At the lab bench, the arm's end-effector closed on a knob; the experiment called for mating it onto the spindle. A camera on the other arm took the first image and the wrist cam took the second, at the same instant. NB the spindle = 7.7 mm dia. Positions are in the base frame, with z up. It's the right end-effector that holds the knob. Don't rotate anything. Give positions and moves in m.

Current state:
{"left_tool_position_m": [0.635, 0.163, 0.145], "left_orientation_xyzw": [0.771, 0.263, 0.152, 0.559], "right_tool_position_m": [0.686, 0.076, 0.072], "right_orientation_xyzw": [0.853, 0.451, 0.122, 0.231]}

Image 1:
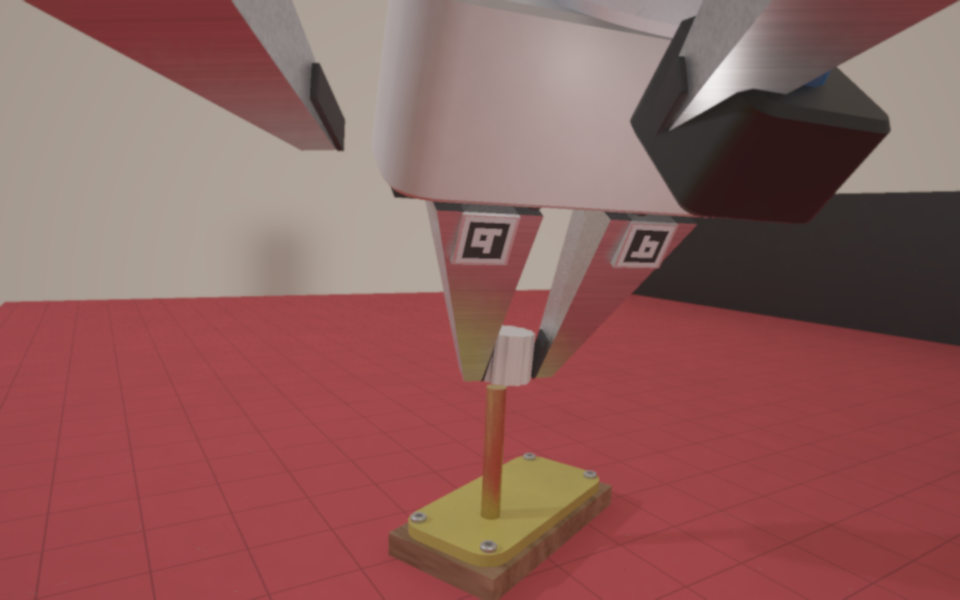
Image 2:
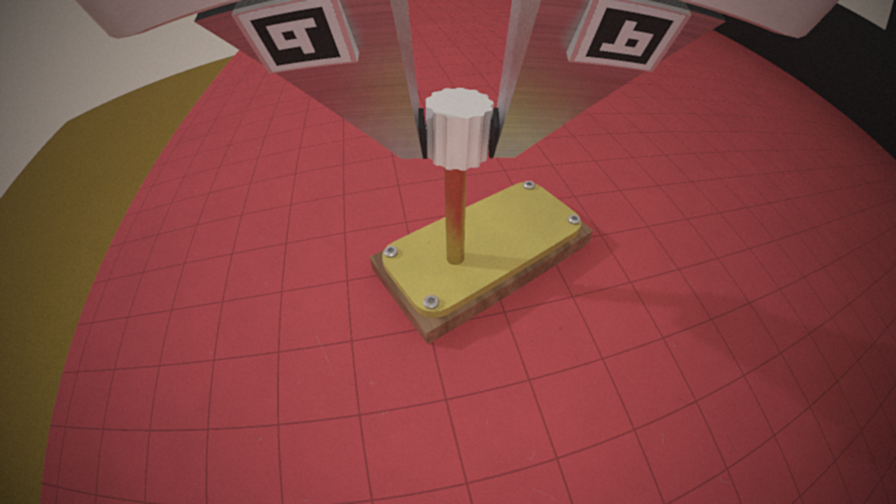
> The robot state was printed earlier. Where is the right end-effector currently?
[0.686, 0.076, 0.072]
